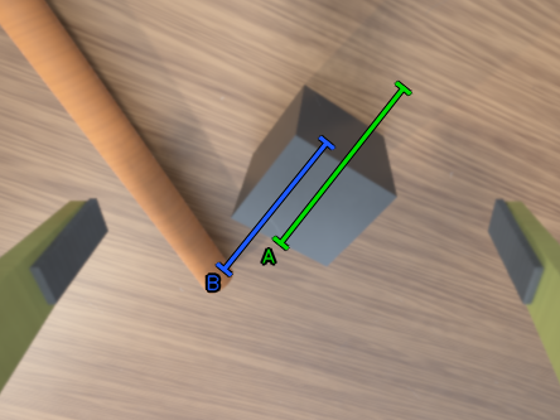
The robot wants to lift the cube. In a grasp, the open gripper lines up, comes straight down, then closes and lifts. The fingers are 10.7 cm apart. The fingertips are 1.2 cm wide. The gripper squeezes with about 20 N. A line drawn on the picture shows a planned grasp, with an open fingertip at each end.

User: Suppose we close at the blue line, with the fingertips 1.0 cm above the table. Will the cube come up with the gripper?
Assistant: No
